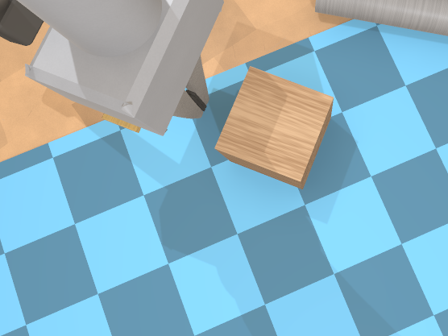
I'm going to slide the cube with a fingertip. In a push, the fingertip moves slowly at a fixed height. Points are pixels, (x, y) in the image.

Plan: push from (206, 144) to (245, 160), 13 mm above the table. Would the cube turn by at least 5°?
Yes
